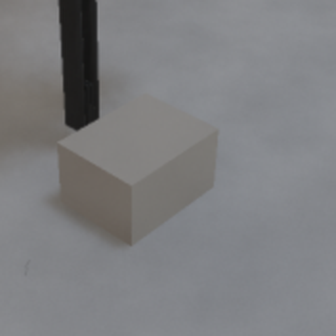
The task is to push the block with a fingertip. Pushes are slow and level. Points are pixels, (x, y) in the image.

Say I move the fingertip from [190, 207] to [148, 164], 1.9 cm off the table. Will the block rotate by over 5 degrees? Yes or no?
No
